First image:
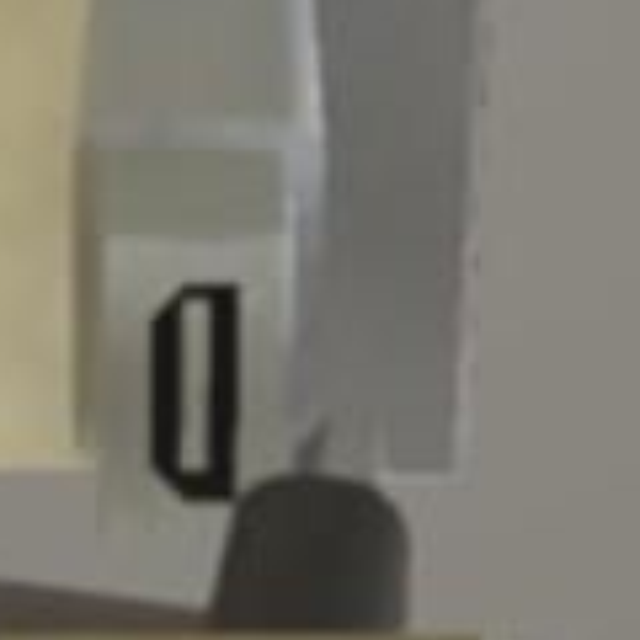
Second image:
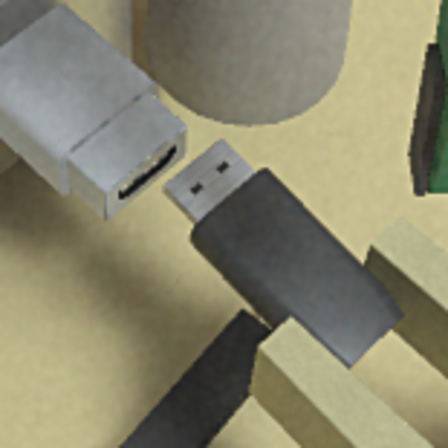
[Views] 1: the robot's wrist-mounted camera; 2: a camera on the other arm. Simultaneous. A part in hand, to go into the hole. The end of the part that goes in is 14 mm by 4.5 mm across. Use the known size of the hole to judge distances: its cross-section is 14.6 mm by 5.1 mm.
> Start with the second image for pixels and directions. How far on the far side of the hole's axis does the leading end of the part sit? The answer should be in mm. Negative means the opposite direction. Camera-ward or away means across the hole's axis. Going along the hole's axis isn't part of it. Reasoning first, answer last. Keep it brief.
The second image: tip at (191, 165), hole at (147, 174)
The first image: tip at (337, 523), hole at (194, 394)
Let g be the gap along the axis, d the offset away from the second image's camera, and s the offset downward in the second image
s ≈ -6.3 mm
In the second image it looks 4.6 mm out along the axis: 0.94 g + 0.35 d + 0.01 s = 4.6
In the first image it looks 8.0 mm across the axis (right is positive): -0.92 d - 0.4 s = 8.0
Solving: g = 7.2 mm, d = -6.0 mm
Final answer: -6.0

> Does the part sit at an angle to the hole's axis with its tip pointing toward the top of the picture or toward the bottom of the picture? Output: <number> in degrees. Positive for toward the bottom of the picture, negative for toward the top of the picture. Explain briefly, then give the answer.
Tip at (191, 165)
30 mm back along its center line: (311, 290)
If it were straight, that would be at (318, 278)
The difference has a component of 12.6 px toward the bottom of the picture
At about 5.96 px/mm, that's 12.6 / 5.96 = 2.1 mm
Its back end leans asin(2.1 / 30) = 4° that way, so its tip points toward the top of the picture
Final answer: -4

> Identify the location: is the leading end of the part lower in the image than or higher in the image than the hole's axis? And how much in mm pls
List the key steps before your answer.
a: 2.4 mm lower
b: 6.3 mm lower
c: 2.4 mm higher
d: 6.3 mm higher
Tip at (191, 165), hole at (147, 174)
Gap along the axis ≈ 7.2 mm
Pushed straight in, it lands at (162, 140)
Its miss has a component of 35.2 px toward the top of the picture
Scale that way ≈ 5.63 px/mm
Offset = 35.2 / 5.63 = 6.3 mm
Final answer: d

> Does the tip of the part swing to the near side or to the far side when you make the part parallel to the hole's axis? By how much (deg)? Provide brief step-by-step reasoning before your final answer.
If it were straight, the part would be seen about 71° from end-on
It's seen about 78° from end-on
Its back end leans 78 - 71 = 7° to the far side, so its tip points to the near side
Final answer: 7 degrees to the far side
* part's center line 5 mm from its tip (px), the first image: (326, 578)
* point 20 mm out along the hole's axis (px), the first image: (190, 617)
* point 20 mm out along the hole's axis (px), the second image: (226, 246)
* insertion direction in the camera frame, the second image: [-0.70, -0.63, 0.32]
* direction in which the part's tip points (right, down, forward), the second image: [-0.68, -0.71, 0.19]
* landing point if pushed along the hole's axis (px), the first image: (332, 447)

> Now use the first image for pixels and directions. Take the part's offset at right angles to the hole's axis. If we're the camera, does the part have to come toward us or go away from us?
toward us

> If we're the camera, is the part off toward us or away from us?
away from us
